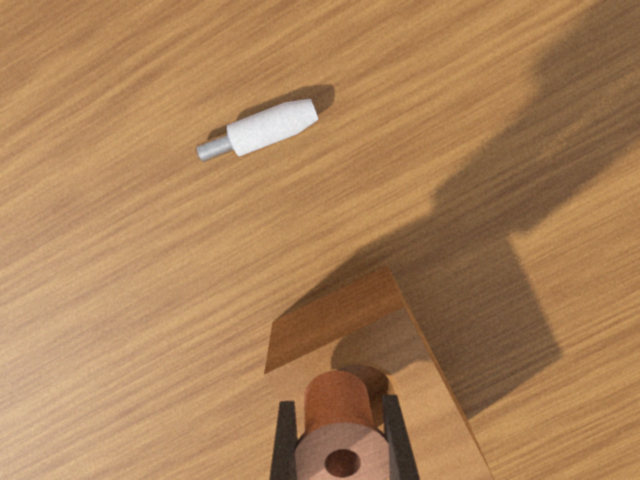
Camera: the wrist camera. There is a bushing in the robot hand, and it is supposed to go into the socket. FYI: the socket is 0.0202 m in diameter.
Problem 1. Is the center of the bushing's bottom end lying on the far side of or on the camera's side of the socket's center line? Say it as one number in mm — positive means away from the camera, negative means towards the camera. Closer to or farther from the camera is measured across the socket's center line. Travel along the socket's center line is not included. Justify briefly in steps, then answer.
Leading end at (335, 397), socket at (357, 402)
Gap along the axis ≈ 8.8 mm
Pushed straight in, it lands at (334, 380)
Its miss has a component of 23.5 px towards the camera
Scale that way ≈ 3.48 px/mm
Offset = 23.5 / 3.48 = 6.8 mm
Final answer: -6.8
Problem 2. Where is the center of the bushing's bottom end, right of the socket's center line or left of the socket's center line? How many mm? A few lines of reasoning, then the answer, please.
Leading end at (335, 397), socket at (357, 402)
Gap along the axis ≈ 8.8 mm
Pushed straight in, it lands at (334, 380)
Its miss has a component of 20.5 px left
Scale that way ≈ 3.84 px/mm
Offset = 20.5 / 3.84 = 5.3 mm
Final answer: Left, 5.3 mm
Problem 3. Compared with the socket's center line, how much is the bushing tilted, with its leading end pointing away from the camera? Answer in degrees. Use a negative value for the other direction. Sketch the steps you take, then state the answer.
Leading end at (335, 397)
20 mm back along its center line: (341, 454)
If it were straight, that would be at (339, 444)
The difference has a component of 11.1 px away from the camera
At about 4.1 px/mm, that's 11.1 / 4.1 = 2.7 mm
Its back end leans asin(2.7 / 20) = 8° that way, so its leading end points towards the camera
Final answer: -8
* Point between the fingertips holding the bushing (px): (340, 429)
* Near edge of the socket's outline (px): (354, 367)
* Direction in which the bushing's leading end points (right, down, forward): [-0.02, -0.38, 0.93]
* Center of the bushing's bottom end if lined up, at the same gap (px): (360, 420)
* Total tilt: 8°
